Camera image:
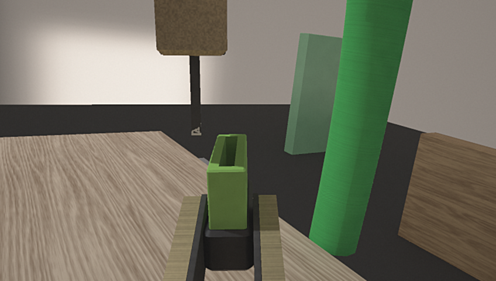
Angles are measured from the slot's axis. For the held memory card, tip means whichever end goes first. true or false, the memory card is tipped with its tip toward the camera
false
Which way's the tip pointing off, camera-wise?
Away from the camera.
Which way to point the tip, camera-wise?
Toward the camera.
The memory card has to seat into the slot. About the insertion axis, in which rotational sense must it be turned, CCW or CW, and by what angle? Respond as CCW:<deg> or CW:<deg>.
CW:7.0
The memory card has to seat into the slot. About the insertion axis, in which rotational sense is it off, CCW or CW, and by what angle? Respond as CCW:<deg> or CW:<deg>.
CCW:7.0
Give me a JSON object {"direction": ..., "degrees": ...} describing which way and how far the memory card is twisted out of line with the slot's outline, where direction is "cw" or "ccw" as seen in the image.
{"direction": "ccw", "degrees": 7.0}
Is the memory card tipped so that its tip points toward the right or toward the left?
Its tip points toward the left.
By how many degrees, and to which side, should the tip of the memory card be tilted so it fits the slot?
1.9° to the right
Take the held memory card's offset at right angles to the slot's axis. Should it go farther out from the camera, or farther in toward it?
Farther in toward the camera, 3 mm.
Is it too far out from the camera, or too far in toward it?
Too far out from the camera, 3 mm.
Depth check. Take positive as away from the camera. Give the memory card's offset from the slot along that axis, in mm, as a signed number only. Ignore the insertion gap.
+3
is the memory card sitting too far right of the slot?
no
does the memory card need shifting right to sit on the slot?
yes
